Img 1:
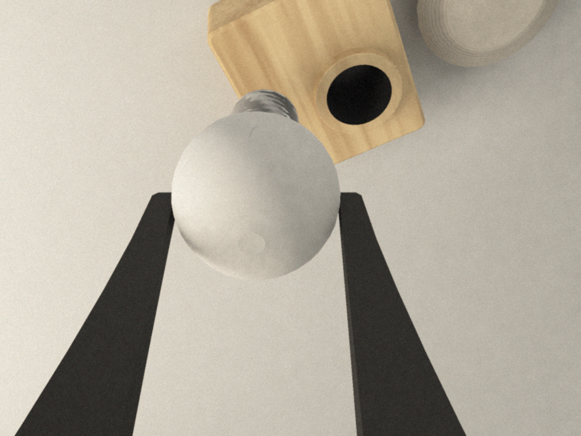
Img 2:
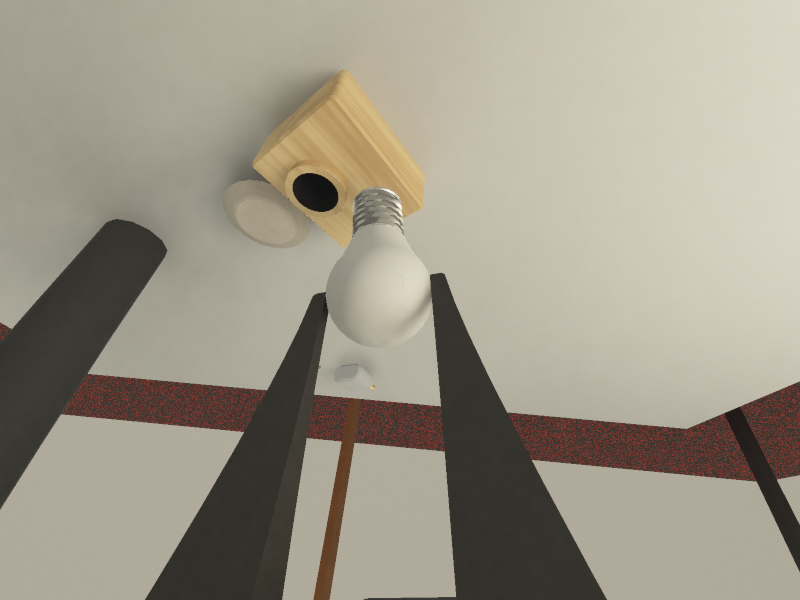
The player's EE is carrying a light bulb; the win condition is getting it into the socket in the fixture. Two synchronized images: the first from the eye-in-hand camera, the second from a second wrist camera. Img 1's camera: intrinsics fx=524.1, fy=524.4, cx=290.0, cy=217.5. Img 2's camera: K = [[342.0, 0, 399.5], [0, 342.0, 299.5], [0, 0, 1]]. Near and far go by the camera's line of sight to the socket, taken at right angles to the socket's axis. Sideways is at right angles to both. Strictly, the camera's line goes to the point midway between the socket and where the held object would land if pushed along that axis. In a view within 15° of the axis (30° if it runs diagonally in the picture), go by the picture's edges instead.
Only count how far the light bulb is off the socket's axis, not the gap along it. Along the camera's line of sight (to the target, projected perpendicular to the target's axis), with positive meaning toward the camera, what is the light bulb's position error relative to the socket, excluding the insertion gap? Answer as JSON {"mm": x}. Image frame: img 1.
{"mm": 11.9}
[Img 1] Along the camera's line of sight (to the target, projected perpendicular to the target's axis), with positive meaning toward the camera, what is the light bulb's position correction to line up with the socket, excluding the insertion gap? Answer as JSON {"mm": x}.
{"mm": -11.9}
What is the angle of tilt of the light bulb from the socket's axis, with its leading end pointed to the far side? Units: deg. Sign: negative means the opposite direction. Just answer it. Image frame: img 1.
10
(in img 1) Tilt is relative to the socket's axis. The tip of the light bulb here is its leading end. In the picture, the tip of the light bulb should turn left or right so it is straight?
left
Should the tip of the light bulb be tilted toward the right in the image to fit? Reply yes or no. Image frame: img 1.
no
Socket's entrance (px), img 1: (359,96)
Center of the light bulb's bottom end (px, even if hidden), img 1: (264,121)
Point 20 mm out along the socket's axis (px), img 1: (370,121)
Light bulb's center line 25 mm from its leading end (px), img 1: (261,150)
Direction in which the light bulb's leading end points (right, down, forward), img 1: [0.00, -0.54, 0.84]
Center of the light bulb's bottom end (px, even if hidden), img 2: (377,204)
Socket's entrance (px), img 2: (315,193)
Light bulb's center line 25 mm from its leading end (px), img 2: (378,241)
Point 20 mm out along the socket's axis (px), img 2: (307,216)
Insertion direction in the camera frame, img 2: [0.09, -0.80, 0.59]
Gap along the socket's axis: 16.8 mm
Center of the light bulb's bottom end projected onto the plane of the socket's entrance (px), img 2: (381,185)
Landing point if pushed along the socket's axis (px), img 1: (261,99)
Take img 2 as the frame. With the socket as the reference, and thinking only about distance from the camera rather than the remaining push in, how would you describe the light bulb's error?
Closer to the camera than the target
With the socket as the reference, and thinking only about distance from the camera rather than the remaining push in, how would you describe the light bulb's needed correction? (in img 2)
Further from the camera
